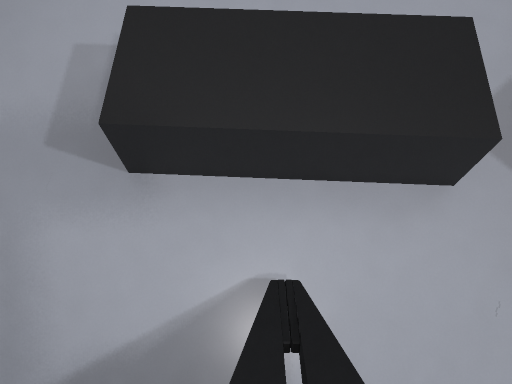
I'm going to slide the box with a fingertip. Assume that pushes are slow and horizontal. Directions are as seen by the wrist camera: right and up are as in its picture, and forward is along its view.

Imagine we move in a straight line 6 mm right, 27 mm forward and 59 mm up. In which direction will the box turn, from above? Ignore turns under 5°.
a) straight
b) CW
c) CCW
a
